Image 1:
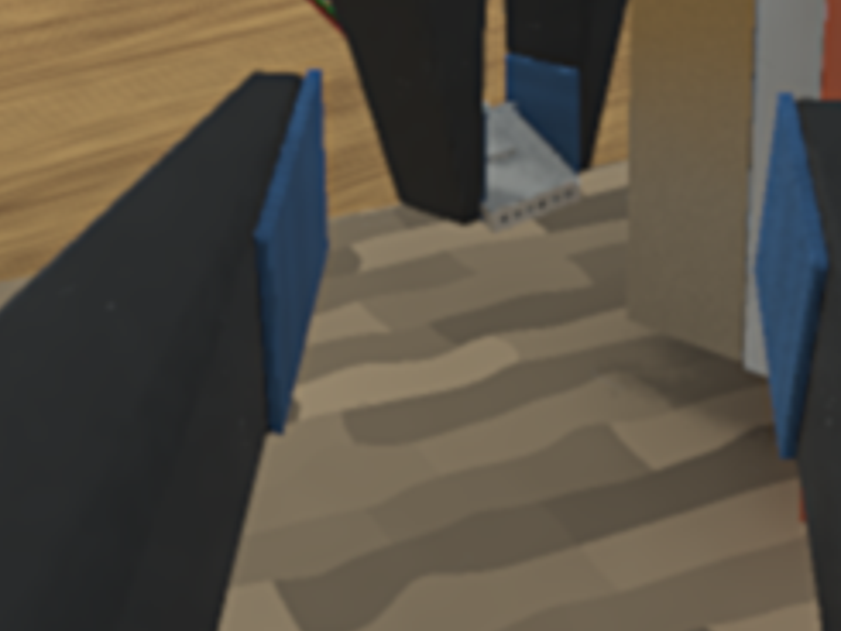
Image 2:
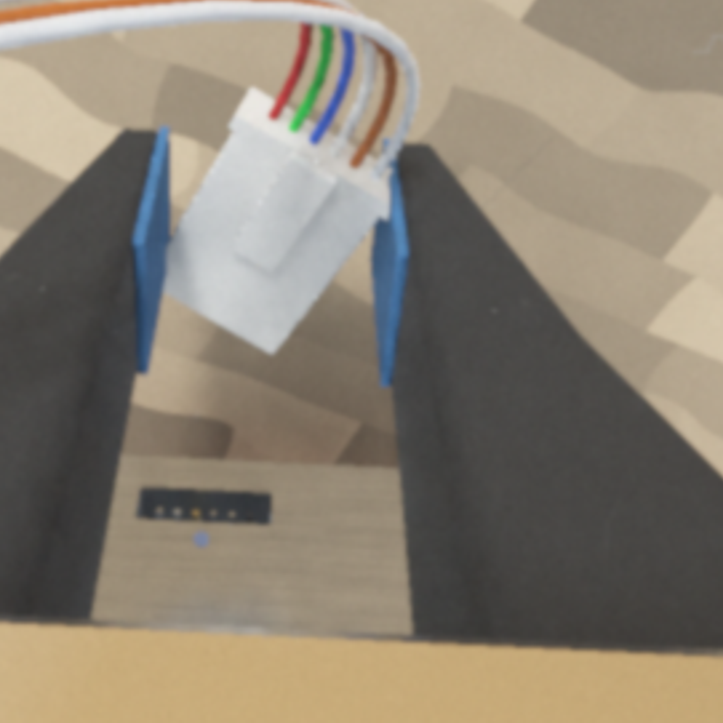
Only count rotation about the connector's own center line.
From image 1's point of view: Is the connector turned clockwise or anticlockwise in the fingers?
anticlockwise
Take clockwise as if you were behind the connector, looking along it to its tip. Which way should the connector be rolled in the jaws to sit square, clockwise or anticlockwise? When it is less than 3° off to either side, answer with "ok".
anticlockwise
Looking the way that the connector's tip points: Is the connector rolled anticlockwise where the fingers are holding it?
no
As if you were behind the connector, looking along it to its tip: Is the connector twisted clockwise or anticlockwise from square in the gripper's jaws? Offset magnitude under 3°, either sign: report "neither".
clockwise
